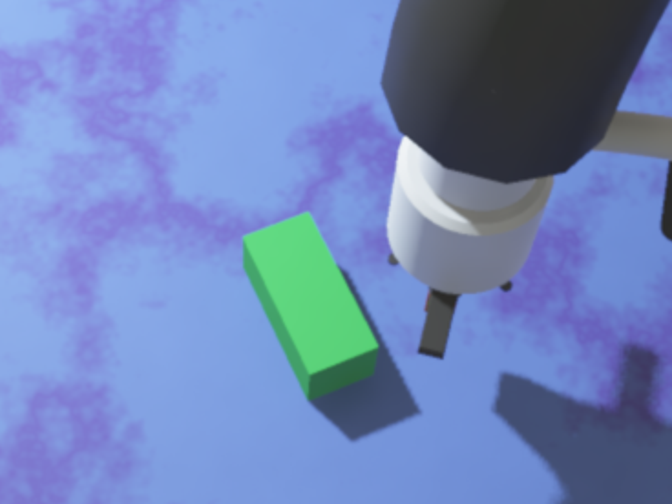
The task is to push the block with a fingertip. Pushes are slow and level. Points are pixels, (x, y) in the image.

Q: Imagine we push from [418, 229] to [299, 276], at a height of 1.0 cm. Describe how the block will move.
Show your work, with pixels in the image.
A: In the image, it goes mostly left.
The center of mass is at [308, 305]. Projected to the push's height, it's at [307, 310].
The push's line passes above the center of mass.
Pushing left, above the center of mass, turns it counterclockwise.
Answer: It slides, and turns counterclockwise by about 30° (seen from above).
